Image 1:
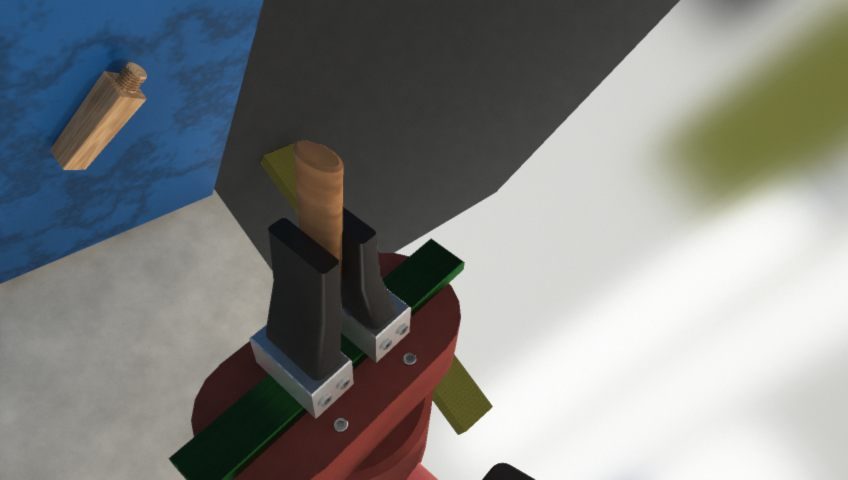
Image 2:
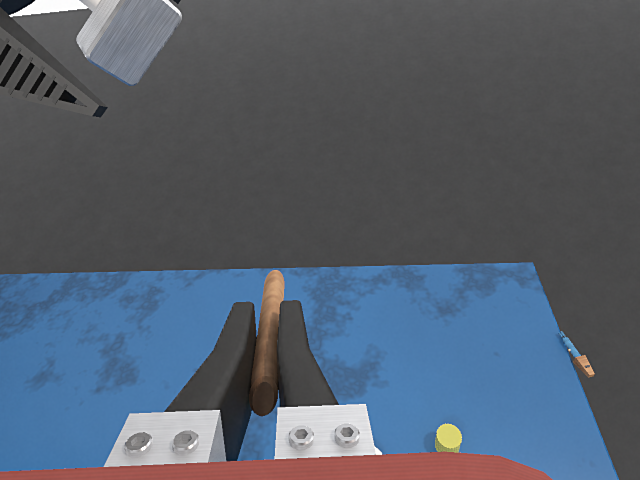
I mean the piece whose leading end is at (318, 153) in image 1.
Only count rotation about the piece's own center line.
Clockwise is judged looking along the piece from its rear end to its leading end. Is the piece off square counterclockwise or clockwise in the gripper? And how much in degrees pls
8° clockwise
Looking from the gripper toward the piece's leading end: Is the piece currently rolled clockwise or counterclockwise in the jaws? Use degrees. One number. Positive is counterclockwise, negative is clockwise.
-8
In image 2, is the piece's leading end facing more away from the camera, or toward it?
Away
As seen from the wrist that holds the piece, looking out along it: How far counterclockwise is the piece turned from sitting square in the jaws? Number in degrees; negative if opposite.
-8
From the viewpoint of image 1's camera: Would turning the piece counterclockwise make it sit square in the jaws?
No
